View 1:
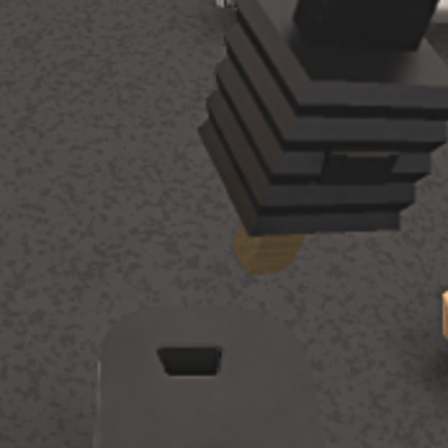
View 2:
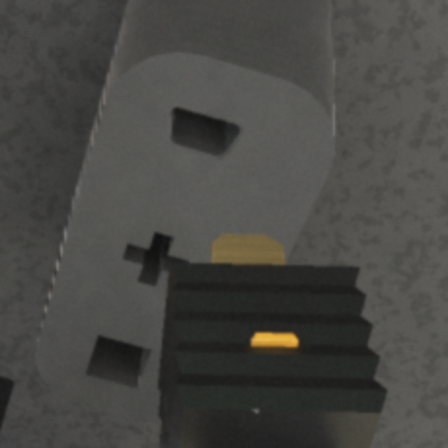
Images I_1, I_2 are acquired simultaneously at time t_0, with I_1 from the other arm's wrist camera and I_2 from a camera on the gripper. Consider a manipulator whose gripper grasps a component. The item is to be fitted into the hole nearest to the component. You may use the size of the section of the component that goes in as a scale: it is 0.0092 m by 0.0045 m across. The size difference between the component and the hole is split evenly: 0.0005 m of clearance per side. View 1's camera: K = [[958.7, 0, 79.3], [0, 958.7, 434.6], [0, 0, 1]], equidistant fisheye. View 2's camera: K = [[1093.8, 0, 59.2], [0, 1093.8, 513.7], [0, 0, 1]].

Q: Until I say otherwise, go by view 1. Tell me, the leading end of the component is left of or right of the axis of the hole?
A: right
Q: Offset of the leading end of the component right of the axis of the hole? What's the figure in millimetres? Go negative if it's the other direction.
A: 7
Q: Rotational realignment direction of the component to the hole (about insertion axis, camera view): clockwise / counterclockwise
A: clockwise
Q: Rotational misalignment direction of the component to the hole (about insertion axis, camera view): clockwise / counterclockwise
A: counterclockwise
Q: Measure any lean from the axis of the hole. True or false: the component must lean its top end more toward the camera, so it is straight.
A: True
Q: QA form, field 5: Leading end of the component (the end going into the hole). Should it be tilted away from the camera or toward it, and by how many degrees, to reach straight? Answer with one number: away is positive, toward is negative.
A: 2°
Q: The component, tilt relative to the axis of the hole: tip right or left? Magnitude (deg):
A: 6° left
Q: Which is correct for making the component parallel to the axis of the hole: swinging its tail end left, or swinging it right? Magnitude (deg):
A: 6° left
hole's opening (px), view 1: (190, 360)
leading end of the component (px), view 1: (261, 266)
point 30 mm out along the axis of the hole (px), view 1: (217, 224)
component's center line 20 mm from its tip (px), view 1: (305, 160)
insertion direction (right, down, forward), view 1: [-0.03, 0.53, 0.84]
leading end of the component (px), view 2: (243, 243)
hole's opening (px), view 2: (201, 134)
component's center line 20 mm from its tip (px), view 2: (254, 347)
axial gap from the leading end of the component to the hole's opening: 22 mm
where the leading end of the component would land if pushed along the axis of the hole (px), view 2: (249, 151)
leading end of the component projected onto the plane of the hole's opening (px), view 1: (237, 362)
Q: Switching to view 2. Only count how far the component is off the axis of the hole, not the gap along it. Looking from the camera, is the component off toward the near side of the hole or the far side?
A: Far side
